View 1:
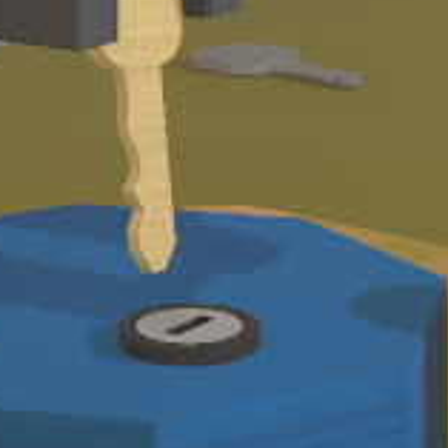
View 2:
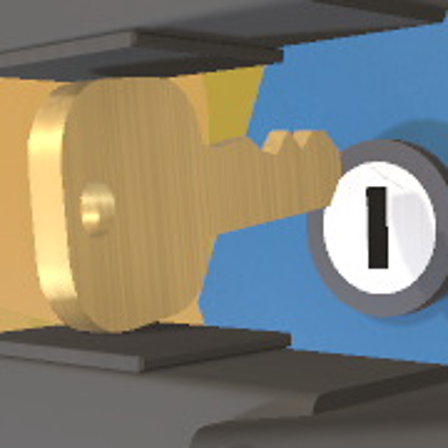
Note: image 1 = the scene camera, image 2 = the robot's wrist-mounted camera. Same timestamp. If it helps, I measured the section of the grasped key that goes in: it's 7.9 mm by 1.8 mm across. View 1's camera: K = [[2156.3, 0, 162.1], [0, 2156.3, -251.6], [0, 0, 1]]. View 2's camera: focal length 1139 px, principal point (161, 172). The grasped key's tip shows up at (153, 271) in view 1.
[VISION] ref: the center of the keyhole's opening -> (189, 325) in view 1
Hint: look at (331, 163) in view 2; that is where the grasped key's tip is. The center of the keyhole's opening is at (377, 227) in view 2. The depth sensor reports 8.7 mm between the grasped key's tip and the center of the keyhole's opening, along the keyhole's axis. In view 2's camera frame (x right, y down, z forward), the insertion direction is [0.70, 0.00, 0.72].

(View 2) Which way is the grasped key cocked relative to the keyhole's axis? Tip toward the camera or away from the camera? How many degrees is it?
Away, 10.0 degrees
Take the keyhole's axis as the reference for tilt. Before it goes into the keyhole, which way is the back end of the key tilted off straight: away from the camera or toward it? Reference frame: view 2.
The back end is tilted 10.0° toward the camera.
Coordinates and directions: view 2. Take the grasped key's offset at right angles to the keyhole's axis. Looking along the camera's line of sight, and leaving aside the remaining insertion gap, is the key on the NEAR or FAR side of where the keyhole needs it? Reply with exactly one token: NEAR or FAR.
NEAR
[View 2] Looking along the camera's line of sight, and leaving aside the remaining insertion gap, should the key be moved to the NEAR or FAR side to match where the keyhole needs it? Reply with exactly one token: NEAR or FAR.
FAR
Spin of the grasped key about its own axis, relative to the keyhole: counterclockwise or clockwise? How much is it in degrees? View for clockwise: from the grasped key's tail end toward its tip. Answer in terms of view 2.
0.0 degrees
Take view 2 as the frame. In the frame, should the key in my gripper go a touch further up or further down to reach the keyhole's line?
down
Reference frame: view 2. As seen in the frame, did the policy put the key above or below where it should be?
Above
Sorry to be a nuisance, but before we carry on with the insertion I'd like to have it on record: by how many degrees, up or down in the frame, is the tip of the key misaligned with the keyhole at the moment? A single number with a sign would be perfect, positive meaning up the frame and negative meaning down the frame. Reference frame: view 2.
+5.4°
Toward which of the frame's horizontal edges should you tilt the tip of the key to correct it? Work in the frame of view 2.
Toward the bottom edge
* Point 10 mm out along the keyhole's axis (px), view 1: (188, 250)
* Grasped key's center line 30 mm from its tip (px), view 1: (133, 35)
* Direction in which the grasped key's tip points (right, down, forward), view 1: [0.09, 0.99, -0.12]
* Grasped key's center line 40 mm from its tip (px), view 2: (85, 208)
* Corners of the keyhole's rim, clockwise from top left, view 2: (366, 187), (386, 186), (389, 269), (368, 268)
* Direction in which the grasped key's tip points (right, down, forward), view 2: [0.56, -0.09, 0.83]
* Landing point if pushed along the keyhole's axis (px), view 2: (380, 163)
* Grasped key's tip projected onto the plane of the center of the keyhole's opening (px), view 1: (154, 338)
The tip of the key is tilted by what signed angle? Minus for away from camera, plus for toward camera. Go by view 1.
+10.4°
